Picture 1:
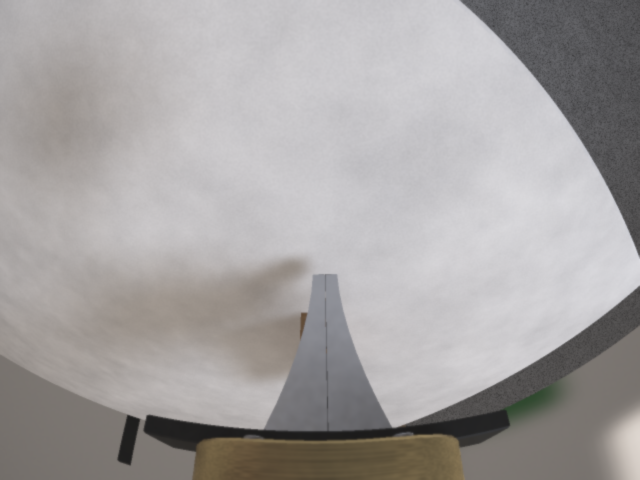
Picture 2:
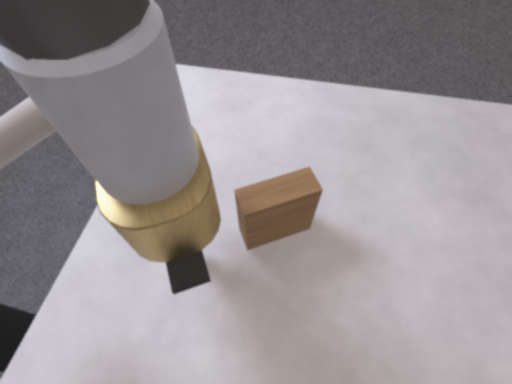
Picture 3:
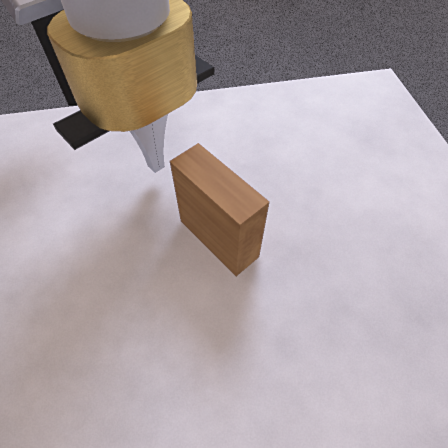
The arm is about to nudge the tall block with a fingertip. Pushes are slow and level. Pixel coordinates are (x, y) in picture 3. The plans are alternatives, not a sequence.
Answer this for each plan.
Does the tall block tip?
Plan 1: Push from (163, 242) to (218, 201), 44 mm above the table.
Yes.
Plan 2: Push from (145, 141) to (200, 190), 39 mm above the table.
No.
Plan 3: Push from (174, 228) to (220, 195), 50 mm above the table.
Yes.
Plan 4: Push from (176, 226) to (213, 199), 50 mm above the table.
Yes.
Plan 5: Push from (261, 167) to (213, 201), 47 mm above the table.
Yes.
